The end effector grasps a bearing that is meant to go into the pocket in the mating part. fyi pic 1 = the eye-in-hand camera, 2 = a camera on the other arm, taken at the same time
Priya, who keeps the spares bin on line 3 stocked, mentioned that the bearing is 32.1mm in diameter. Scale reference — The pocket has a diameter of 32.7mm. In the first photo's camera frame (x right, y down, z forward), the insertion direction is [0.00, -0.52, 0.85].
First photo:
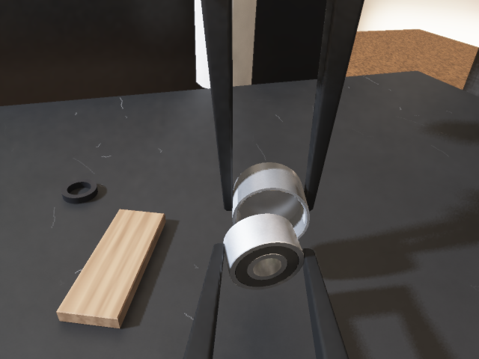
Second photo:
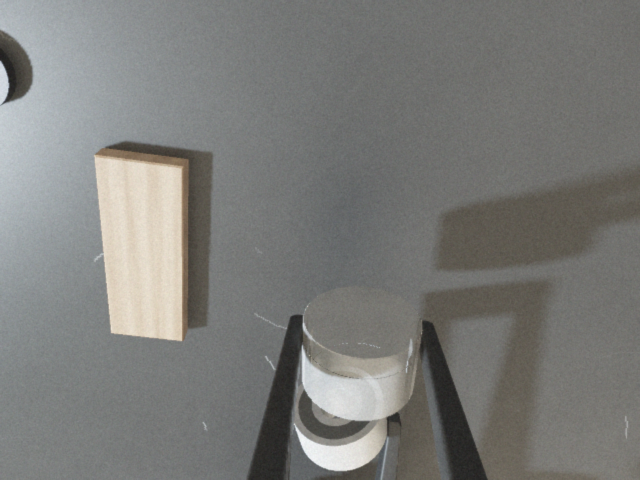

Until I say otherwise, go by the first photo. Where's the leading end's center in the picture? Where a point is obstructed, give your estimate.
[258, 239]

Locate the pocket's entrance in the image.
[271, 220]

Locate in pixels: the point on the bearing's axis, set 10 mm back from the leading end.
[264, 257]

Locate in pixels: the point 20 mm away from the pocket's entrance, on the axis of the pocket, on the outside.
[274, 248]

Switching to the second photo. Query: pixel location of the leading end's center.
[336, 402]

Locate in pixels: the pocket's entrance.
[357, 376]

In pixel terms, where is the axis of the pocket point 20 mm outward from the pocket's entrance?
[354, 419]

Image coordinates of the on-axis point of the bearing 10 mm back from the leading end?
[341, 419]

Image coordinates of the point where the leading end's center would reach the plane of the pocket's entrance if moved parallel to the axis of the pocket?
[338, 374]

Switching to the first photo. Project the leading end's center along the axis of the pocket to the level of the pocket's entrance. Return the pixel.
[257, 221]

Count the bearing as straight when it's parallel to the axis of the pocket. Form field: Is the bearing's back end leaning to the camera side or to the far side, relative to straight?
The back end leans 11° to the far side.

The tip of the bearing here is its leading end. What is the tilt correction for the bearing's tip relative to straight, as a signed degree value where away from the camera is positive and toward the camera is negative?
+11°

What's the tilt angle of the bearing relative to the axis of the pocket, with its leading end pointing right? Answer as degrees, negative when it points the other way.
-10

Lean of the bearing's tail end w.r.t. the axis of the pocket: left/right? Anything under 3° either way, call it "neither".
right

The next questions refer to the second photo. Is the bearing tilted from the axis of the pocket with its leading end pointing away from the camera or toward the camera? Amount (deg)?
toward, 10°

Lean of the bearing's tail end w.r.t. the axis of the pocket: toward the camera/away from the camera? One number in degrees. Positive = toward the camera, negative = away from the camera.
-10
